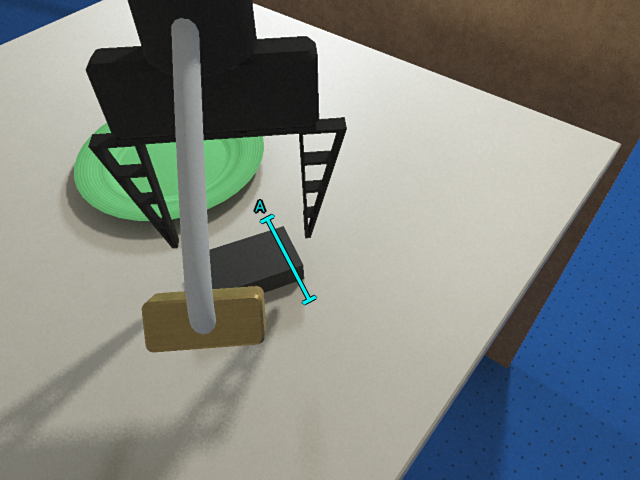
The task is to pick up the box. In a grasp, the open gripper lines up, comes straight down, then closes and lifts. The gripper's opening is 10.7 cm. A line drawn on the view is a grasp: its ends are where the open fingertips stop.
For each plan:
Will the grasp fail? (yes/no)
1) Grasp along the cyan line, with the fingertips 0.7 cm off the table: no
